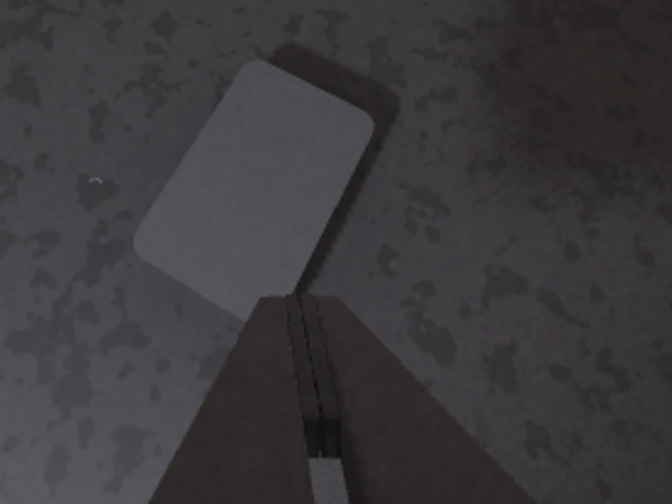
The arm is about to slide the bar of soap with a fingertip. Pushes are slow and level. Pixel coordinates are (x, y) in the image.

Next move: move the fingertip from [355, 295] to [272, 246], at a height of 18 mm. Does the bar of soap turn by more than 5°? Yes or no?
Yes
